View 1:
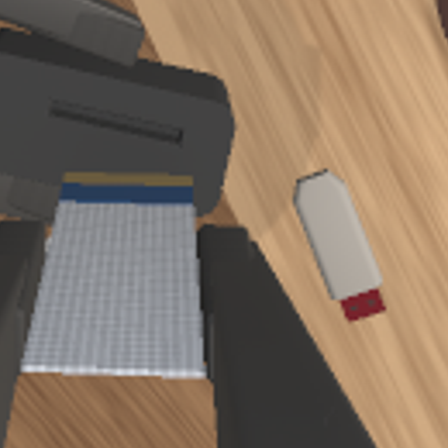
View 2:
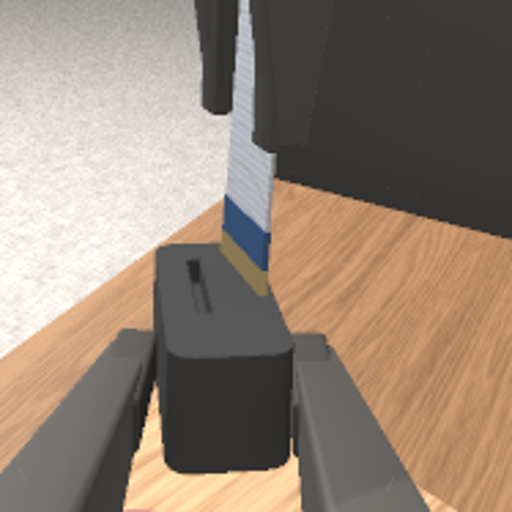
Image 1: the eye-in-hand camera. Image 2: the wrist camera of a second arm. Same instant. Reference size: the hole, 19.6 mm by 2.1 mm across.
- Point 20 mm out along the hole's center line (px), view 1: (109, 170)

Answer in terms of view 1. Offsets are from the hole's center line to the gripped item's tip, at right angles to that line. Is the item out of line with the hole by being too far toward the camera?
No

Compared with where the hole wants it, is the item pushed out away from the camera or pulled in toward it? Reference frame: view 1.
Pushed out
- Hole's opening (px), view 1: (114, 123)
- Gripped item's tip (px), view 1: (128, 177)
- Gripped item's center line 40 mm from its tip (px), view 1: (116, 320)

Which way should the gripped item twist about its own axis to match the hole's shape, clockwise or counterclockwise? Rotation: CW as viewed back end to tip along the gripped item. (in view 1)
Clockwise

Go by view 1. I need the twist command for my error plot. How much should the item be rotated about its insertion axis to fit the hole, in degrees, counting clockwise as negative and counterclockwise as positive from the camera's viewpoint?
-12°
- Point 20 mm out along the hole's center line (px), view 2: (202, 159)
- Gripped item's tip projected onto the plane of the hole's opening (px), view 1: (128, 176)
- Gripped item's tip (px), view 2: (242, 272)
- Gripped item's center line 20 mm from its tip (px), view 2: (251, 150)

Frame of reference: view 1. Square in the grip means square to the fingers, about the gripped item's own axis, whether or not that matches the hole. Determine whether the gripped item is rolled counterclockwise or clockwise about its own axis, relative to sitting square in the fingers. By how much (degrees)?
0°
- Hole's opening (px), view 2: (199, 284)
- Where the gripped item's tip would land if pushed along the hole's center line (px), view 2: (242, 273)

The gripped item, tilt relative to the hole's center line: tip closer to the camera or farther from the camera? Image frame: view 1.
Closer

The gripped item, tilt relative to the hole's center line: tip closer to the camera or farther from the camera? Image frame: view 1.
Closer
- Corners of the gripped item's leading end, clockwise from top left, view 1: (65, 172), (191, 175), (191, 182), (65, 179)
